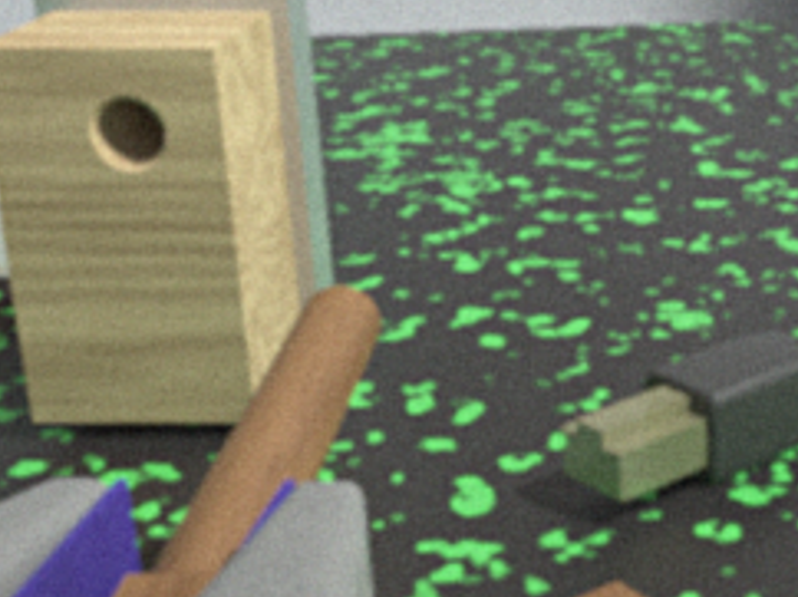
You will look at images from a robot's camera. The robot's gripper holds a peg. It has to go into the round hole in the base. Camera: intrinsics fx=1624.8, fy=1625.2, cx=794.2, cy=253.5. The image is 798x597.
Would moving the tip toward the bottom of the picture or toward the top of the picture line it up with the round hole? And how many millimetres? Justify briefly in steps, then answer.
Tip at (342, 319), round hole at (128, 133)
Gap along the axis ≈ 36.9 mm
Pushed straight in, it lands at (408, 219)
Its miss has a component of 88.3 px toward the bottom of the picture
Scale that way ≈ 7.26 px/mm
Offset = 88.3 / 7.26 = 12.2 mm
Final answer: 12.2 mm up
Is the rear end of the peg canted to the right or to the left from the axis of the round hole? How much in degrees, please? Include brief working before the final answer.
Tip at (342, 319)
50 mm back along its center line: (237, 529)
If it were straight, that would be at (199, 535)
The difference has a component of 37.9 px to the right
At about 11.98 px/mm, that's 37.9 / 11.98 = 3.2 mm
Its rear end leans asin(3.2 / 50) = 4° that way, so its tip points to the left
Final answer: 4° right
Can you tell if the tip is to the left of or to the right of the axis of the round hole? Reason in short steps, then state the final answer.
Tip at (342, 319), round hole at (128, 133)
Gap along the axis ≈ 36.9 mm
Pushed straight in, it lands at (408, 219)
Its miss has a component of 270.2 px to the right
Scale that way ≈ 7.56 px/mm
Offset = 270.2 / 7.56 = 35.7 mm
Final answer: Right
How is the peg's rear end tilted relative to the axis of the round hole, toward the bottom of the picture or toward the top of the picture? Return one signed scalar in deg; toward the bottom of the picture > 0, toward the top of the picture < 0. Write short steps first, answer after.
Tip at (342, 319)
50 mm back along its center line: (237, 529)
If it were straight, that would be at (199, 535)
The difference has a component of 5.0 px toward the top of the picture
At about 10.68 px/mm, that's 5.0 / 10.68 = 0.5 mm
Its rear end leans asin(0.5 / 50) = 1° that way, so its tip points toward the bottom of the picture
Final answer: -1
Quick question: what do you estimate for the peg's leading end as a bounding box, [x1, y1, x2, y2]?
[311, 291, 373, 347]
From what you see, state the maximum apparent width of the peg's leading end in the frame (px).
62
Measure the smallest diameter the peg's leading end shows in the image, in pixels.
55
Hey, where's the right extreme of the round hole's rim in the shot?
(163, 133)
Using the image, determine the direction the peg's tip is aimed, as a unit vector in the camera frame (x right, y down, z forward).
[-0.09, -0.32, 0.95]
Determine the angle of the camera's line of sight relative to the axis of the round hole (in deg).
25
